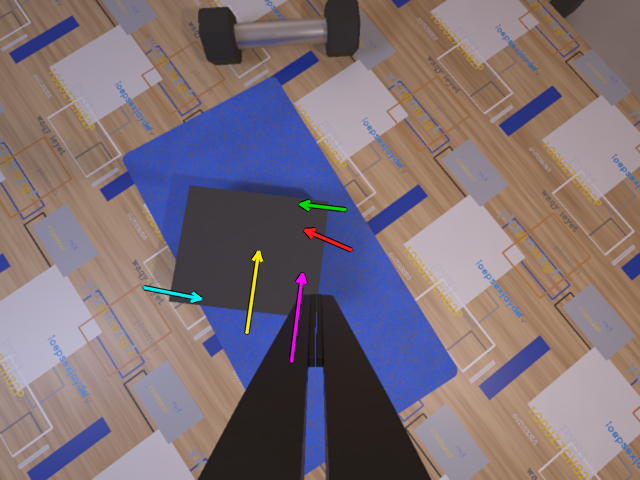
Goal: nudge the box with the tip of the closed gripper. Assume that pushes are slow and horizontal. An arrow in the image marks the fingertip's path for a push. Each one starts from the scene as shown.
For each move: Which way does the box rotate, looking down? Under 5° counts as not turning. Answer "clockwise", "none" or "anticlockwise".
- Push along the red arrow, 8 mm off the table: anticlockwise
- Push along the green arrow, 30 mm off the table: anticlockwise
